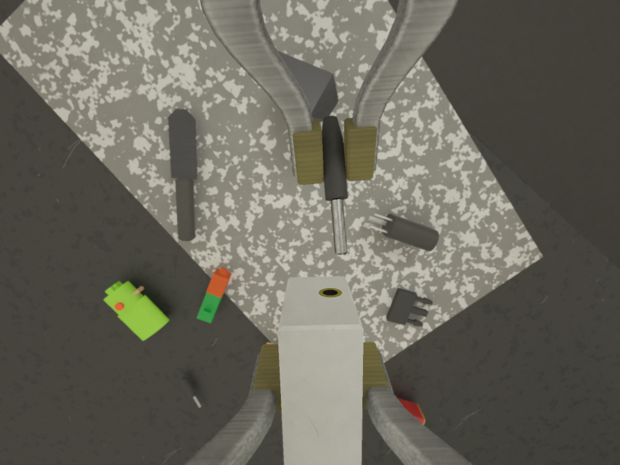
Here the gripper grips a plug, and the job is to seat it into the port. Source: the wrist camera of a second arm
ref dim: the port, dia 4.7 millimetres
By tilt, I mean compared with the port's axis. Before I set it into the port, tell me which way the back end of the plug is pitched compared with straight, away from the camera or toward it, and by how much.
Away from the camera by 16°

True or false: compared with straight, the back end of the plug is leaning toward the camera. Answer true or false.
false

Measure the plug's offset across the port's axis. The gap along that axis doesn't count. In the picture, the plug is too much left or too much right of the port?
Too much right

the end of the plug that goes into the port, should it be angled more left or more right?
left

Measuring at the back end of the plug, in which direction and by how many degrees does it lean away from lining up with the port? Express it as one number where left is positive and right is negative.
+4°

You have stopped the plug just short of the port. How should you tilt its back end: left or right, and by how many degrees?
Right, 4°

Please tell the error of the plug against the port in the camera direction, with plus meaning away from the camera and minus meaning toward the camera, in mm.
+5.1 mm
